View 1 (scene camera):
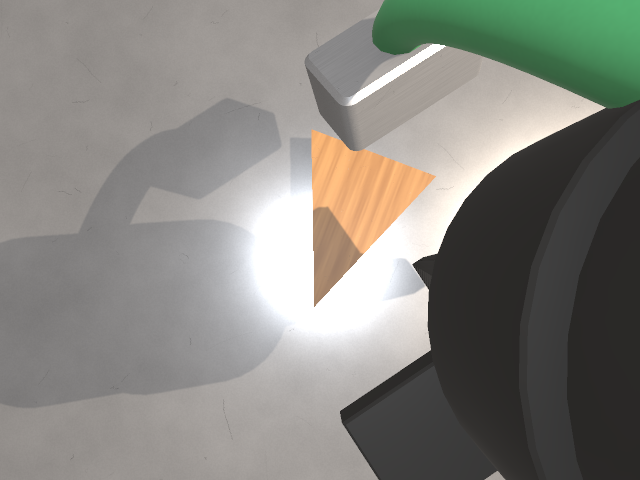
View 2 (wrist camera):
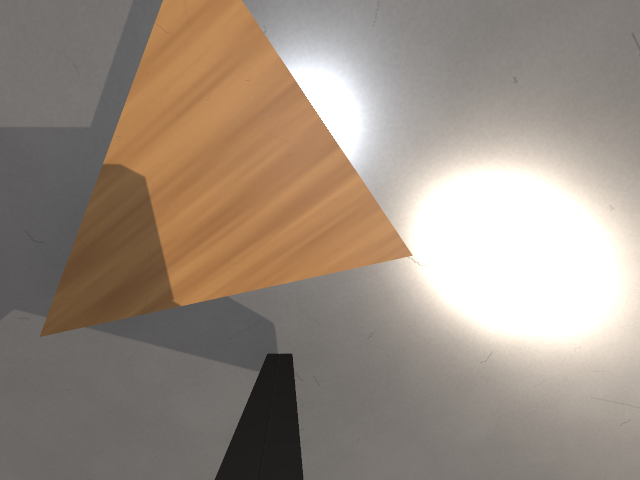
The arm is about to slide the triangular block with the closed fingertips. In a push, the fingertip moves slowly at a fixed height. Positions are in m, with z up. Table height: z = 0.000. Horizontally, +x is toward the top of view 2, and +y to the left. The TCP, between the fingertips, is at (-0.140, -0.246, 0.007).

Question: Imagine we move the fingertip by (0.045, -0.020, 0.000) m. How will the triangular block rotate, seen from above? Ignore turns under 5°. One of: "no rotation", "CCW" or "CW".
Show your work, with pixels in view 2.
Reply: The push goes from (282, 373) to (362, 214).
In view 2, it goes mostly up.
The center of mass is at (220, 197).
The push's line passes right of the center of mass.
Pushing up, right of the center of mass, turns it counterclockwise.
Answer: CCW

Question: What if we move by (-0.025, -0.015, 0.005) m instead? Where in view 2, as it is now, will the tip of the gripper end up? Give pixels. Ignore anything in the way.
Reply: (336, 454)
